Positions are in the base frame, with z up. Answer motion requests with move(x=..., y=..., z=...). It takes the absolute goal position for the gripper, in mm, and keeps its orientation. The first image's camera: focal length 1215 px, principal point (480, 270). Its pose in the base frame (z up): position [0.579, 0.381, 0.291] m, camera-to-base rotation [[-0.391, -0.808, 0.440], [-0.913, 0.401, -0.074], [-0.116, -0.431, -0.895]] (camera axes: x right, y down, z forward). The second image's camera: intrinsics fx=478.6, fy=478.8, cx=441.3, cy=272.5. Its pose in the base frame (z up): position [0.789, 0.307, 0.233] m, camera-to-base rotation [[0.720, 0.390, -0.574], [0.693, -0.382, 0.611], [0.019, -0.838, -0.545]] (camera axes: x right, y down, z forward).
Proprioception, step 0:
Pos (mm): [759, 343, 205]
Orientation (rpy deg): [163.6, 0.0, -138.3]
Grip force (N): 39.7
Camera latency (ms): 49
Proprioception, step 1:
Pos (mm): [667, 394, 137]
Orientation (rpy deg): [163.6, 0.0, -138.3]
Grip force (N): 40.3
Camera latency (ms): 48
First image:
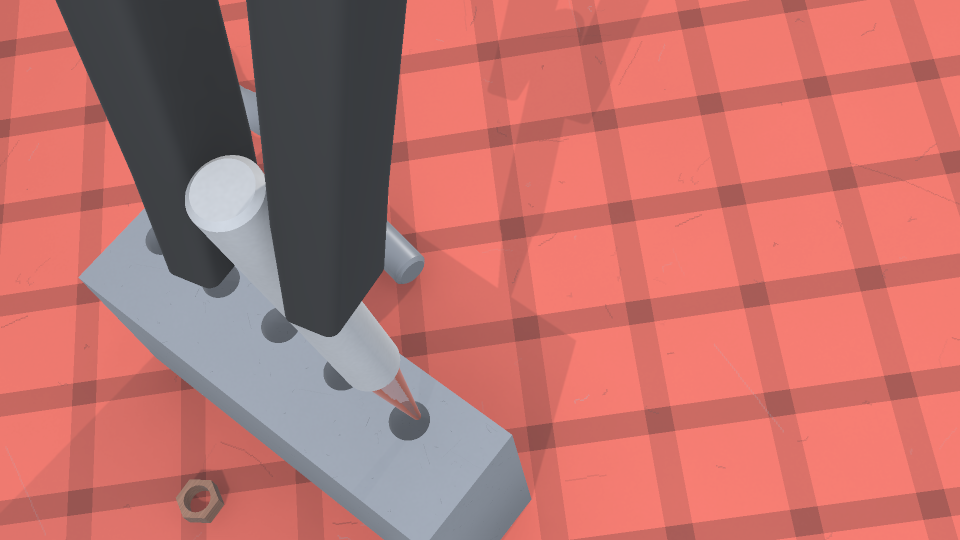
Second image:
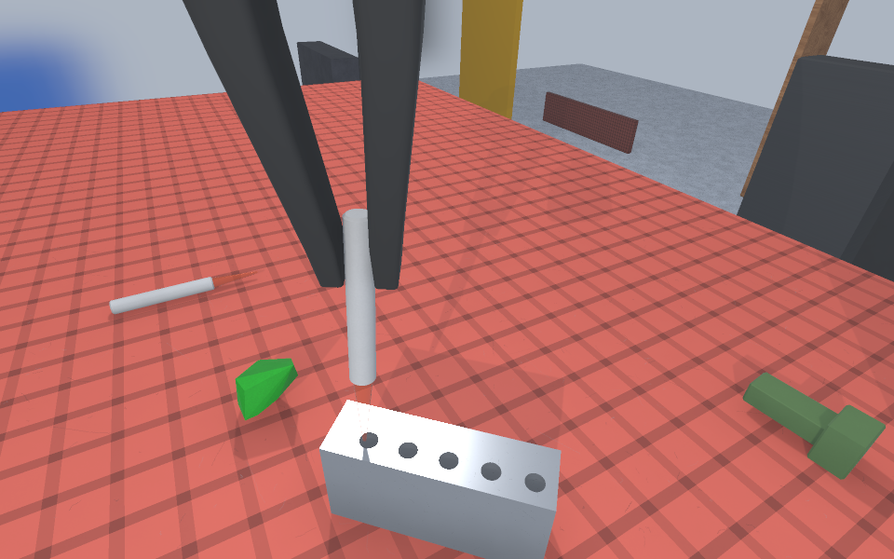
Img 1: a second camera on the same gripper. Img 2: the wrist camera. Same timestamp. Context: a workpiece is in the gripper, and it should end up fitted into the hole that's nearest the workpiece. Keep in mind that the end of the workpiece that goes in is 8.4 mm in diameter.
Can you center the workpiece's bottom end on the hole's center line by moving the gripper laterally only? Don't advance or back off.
move(x=667, y=396, z=137)
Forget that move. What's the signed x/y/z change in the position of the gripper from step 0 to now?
[-92, 51, -68]
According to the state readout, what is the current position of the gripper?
[667, 394, 137]
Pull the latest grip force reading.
40.3 N
